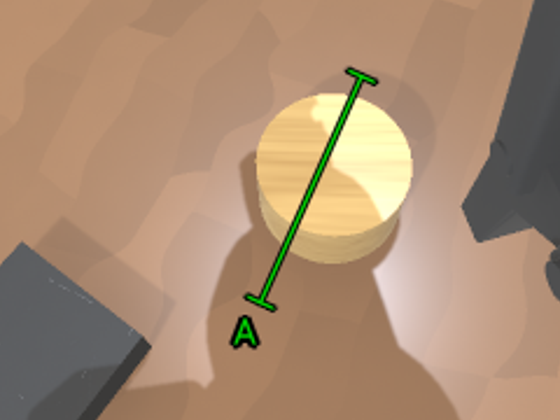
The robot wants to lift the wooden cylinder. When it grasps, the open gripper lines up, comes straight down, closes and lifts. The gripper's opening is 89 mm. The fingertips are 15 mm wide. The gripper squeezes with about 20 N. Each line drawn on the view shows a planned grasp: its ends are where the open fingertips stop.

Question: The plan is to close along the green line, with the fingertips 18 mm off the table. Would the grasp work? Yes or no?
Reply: Yes
